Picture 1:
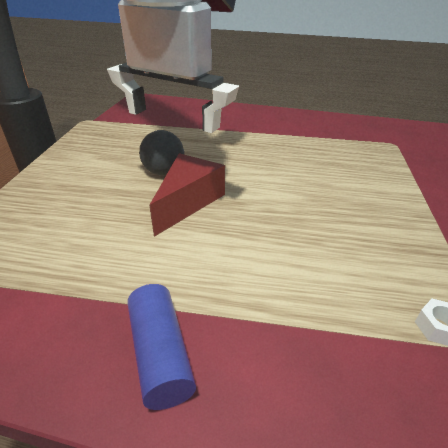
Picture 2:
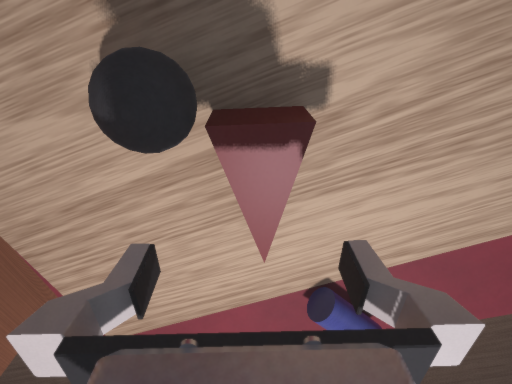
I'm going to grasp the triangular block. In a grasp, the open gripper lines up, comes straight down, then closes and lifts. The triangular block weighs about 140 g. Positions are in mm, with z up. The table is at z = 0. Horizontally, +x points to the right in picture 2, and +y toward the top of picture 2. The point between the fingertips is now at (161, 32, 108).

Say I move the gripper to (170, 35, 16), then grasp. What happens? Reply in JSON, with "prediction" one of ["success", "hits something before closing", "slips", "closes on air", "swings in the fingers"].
{"prediction": "success"}

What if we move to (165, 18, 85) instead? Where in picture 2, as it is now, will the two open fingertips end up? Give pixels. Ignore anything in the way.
(182, 246) and (331, 243)

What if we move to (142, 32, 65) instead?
(145, 207) and (286, 205)

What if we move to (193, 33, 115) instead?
(227, 264) and (417, 261)

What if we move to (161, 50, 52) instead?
(179, 168) and (317, 167)

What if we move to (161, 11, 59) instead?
(185, 228) and (313, 226)

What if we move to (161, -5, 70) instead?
(185, 259) and (314, 257)

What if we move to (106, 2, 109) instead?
(55, 305) and (222, 302)
